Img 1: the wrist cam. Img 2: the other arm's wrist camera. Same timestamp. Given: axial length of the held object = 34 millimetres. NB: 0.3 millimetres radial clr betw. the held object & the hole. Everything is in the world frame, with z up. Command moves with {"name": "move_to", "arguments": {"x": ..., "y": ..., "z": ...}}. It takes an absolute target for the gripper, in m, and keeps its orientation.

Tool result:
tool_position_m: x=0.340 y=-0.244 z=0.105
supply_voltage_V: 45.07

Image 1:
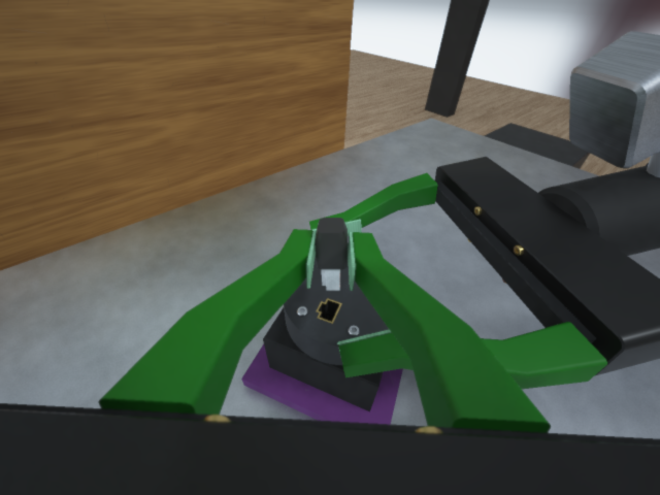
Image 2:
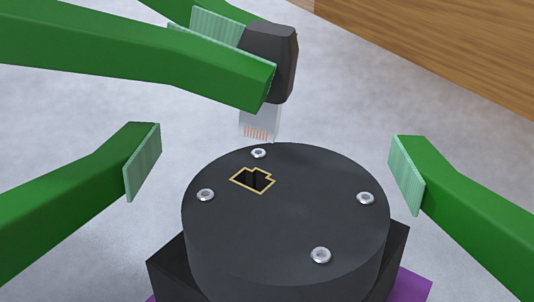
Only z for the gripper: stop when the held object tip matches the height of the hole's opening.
{"name": "move_to", "arguments": {"x": 0.340, "y": -0.244, "z": 0.085}}
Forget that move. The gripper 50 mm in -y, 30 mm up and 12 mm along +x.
{"name": "move_to", "arguments": {"x": 0.352, "y": -0.294, "z": 0.135}}
